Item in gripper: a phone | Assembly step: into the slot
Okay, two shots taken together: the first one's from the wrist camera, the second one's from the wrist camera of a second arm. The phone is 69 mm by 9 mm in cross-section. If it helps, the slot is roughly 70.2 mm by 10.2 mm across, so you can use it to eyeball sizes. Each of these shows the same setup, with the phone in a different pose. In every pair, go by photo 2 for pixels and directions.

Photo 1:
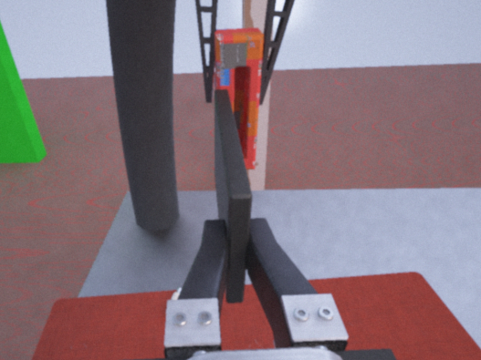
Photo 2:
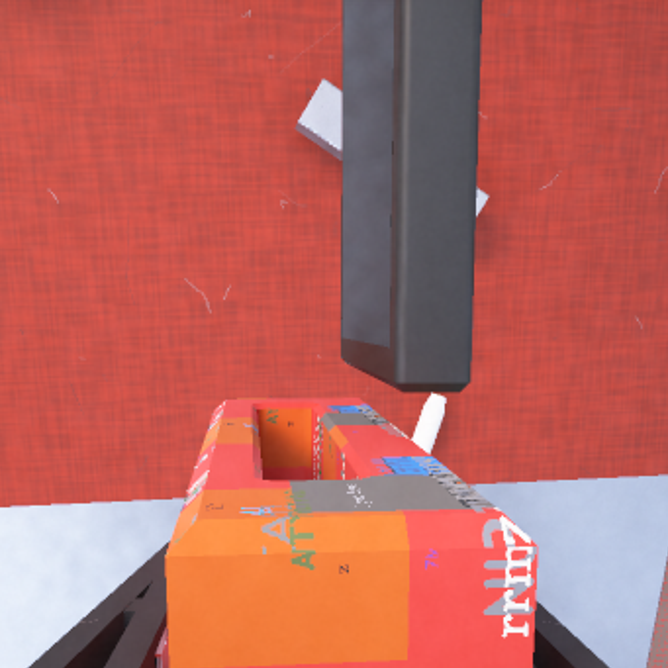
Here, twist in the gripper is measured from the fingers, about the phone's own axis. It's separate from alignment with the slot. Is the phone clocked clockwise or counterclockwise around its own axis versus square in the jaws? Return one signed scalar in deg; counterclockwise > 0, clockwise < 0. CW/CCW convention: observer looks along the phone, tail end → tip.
0
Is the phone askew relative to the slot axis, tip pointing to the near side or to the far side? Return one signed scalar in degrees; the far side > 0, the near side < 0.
-1
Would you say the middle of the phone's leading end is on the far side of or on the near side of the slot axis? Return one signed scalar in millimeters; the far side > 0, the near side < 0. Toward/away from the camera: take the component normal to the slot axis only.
12
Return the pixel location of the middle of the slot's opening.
(295, 430)
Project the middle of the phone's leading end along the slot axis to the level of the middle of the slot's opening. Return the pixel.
(389, 419)

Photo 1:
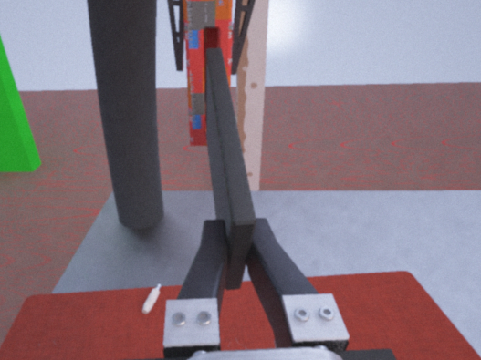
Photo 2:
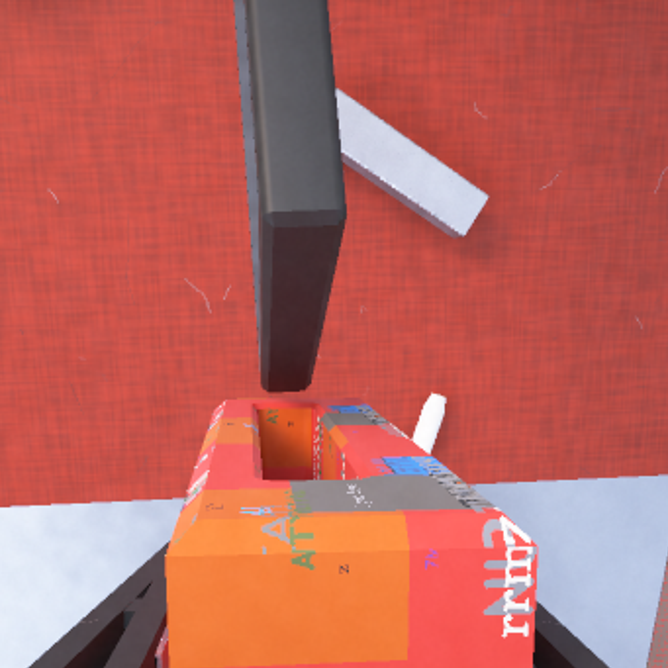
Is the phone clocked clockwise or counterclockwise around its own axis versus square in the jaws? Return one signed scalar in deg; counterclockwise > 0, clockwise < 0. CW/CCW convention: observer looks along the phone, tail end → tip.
-1
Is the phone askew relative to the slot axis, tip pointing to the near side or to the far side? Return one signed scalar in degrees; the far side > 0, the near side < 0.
-20
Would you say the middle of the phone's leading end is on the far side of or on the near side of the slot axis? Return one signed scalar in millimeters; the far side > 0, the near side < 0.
4
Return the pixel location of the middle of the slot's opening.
(295, 430)
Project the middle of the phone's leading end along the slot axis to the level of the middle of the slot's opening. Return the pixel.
(294, 426)
